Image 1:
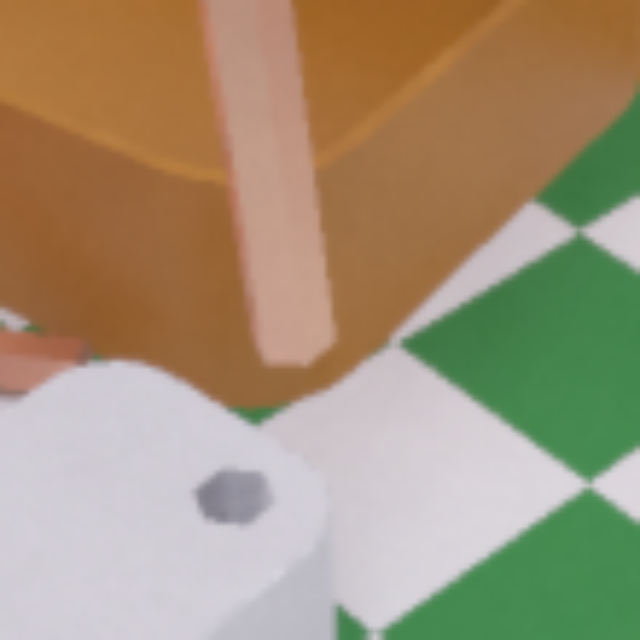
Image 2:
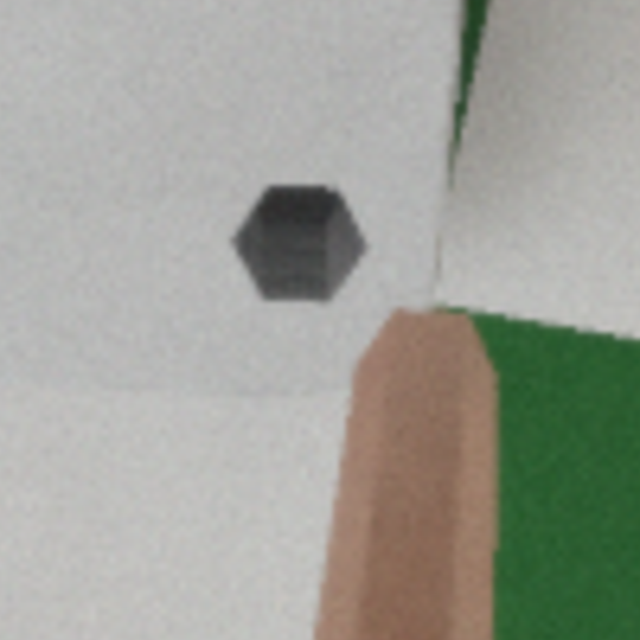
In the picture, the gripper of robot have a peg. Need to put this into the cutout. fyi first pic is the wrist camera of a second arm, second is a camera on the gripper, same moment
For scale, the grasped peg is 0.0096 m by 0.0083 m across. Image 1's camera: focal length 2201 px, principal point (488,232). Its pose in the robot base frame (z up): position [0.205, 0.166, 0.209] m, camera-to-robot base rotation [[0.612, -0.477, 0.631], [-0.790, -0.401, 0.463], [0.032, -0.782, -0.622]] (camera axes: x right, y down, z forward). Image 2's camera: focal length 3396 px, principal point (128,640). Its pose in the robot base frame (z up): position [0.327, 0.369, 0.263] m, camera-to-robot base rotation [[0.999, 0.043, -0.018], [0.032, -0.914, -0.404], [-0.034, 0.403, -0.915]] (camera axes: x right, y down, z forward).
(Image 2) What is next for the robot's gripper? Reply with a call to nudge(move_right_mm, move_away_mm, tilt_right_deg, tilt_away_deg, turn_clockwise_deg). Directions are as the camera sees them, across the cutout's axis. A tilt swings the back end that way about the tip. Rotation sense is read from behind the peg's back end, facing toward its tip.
nudge(-8.0, -3.5, 4, 3, 0)
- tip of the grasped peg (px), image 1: (293,338)
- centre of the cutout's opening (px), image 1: (234,496)
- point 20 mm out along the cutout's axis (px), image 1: (227,368)
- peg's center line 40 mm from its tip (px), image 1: (251,48)
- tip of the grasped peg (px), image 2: (425,369)
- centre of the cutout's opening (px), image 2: (299,243)
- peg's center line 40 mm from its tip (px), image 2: (409,568)
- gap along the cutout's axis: 20.1 mm
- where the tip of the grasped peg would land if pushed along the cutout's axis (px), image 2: (413,279)
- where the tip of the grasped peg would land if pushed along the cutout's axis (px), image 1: (297,466)
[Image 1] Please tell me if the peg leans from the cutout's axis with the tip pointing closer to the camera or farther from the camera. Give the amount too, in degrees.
farther, 1°
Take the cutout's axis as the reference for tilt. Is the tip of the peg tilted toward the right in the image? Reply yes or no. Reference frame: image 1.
yes
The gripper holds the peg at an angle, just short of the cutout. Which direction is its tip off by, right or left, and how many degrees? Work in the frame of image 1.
Right, 5 degrees
